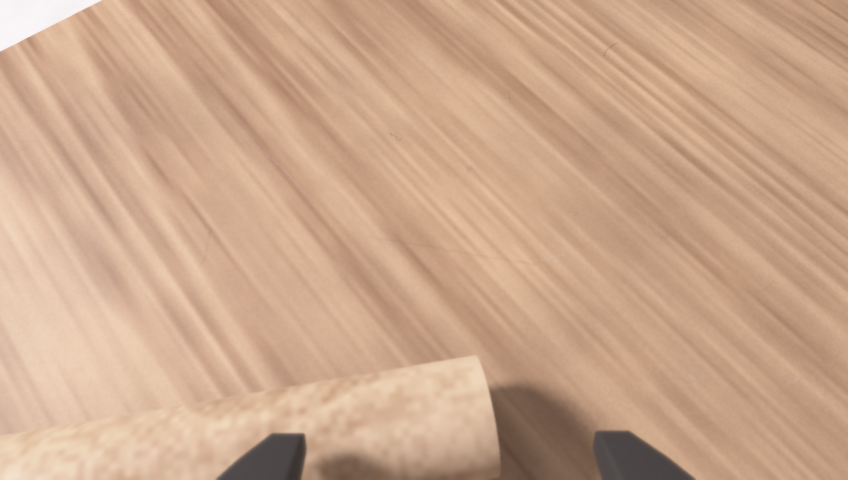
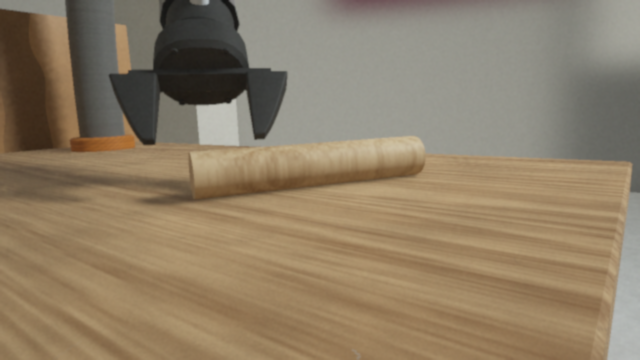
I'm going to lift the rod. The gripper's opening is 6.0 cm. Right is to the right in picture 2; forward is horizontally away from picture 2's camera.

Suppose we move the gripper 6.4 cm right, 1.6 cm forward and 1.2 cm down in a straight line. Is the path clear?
No
